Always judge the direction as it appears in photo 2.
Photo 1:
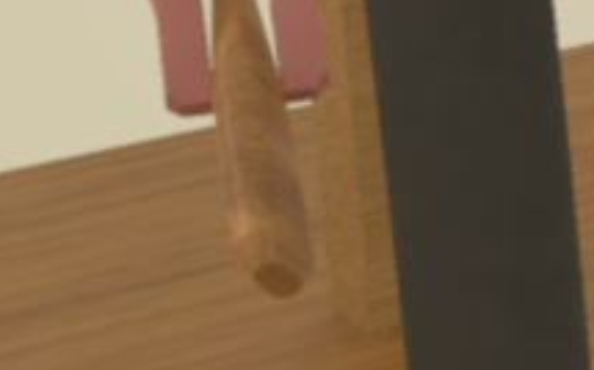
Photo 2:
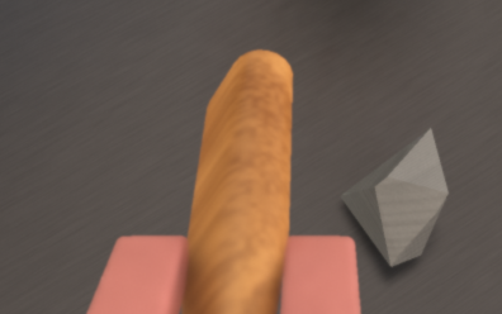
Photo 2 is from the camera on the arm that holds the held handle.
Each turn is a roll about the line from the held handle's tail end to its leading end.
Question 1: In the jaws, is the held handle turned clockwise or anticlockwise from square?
clockwise
